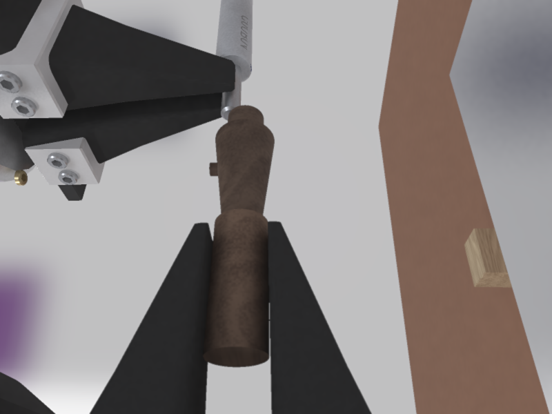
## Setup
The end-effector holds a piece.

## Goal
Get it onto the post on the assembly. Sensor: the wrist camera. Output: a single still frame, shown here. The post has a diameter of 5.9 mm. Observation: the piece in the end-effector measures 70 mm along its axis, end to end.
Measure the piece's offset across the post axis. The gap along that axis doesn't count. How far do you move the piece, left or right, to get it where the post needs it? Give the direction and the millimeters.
4.6 mm left
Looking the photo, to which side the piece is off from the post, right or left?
Right
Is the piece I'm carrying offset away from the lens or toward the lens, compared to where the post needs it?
It's offset toward the lens.
